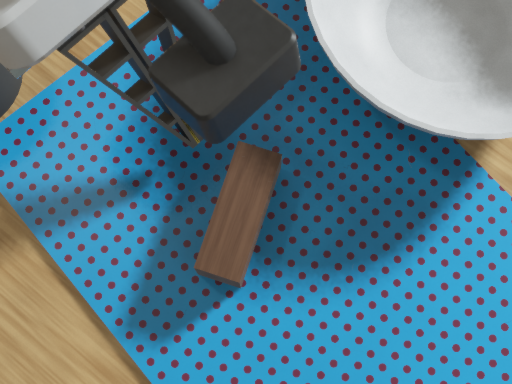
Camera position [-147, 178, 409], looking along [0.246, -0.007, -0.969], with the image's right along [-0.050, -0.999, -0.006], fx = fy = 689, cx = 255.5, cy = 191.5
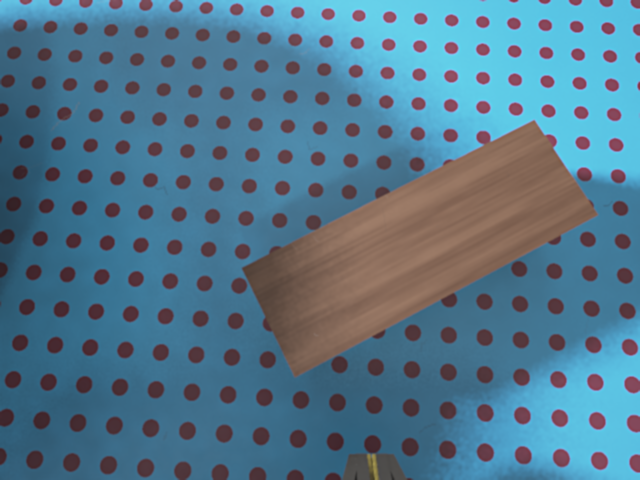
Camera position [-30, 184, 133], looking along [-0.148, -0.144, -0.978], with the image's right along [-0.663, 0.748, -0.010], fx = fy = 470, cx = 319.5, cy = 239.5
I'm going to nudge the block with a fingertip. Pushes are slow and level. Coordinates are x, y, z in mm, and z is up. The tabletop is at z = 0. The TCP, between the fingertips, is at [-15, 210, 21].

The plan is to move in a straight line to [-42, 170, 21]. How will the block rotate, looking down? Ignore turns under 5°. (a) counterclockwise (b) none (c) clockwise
c

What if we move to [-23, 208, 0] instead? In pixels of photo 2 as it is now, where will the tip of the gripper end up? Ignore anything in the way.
[374, 418]

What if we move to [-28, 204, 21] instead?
[386, 404]

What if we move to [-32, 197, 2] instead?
[366, 362]
